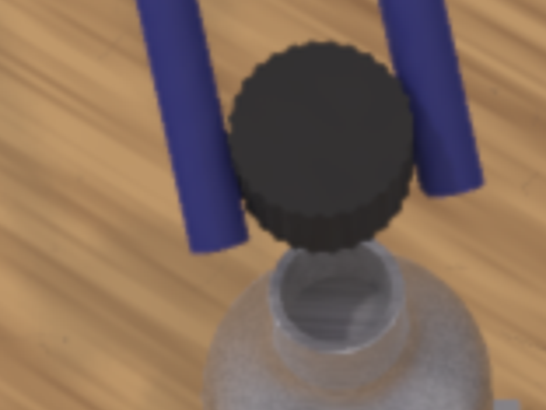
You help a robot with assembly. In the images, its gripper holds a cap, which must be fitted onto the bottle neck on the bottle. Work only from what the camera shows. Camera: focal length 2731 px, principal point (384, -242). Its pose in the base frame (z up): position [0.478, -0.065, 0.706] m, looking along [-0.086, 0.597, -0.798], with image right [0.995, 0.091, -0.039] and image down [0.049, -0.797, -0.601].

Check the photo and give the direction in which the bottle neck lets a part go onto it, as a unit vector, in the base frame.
[0.00, 0.00, -1.00]
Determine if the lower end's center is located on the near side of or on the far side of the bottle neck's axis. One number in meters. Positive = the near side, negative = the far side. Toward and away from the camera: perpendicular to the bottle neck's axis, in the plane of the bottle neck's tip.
-0.002
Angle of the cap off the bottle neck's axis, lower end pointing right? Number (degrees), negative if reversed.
0
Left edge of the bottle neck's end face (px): (270, 298)
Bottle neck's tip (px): (335, 289)
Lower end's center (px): (324, 166)
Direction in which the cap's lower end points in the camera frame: [0.01, 0.46, 0.89]
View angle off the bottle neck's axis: 26°
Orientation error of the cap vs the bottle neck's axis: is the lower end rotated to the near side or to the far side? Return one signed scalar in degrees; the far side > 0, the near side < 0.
10
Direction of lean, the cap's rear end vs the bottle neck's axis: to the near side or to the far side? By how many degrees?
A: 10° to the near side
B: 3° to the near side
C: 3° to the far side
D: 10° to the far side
A
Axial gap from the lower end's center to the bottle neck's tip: 0.047 m
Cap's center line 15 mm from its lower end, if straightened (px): (319, 126)
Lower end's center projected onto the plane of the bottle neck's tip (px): (338, 282)
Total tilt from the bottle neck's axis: 10°
